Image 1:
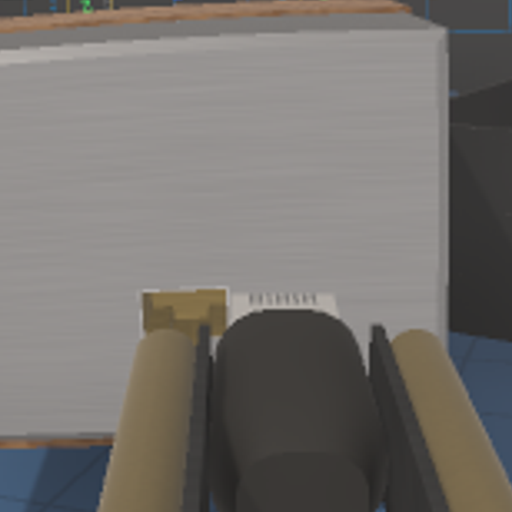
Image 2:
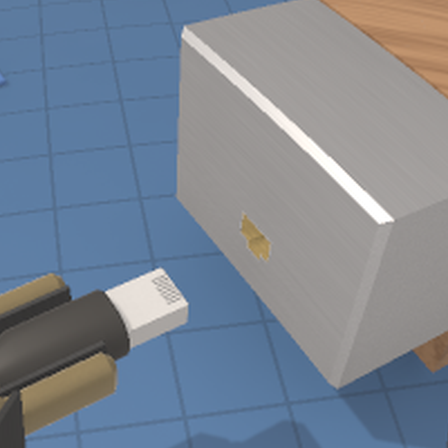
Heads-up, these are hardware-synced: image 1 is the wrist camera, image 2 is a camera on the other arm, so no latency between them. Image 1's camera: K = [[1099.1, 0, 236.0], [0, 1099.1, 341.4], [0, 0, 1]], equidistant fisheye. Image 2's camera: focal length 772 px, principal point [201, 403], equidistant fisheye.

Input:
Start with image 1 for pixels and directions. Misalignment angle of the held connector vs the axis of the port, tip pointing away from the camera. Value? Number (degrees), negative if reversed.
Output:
0
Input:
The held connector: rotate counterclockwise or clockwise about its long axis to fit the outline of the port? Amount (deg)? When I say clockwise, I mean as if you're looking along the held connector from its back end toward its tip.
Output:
3° counterclockwise
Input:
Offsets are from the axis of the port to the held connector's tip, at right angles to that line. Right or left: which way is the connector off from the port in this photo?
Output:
It's off to the right.
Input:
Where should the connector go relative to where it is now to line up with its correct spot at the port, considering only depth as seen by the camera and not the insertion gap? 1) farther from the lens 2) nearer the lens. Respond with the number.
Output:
1
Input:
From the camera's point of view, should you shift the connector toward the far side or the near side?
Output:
The far side
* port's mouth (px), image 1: [184, 314]
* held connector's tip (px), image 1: [281, 320]
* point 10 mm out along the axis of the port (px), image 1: [181, 338]
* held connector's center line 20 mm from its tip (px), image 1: [289, 389]
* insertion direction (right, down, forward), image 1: [0.01, -0.35, 0.94]
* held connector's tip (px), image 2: [175, 294]
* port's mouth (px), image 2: [255, 237]
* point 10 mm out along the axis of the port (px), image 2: [221, 251]
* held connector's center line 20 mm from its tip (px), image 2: [93, 331]
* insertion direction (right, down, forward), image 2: [0.85, -0.42, 0.31]
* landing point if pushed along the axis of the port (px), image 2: [290, 245]
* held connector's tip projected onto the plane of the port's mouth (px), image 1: [274, 248]
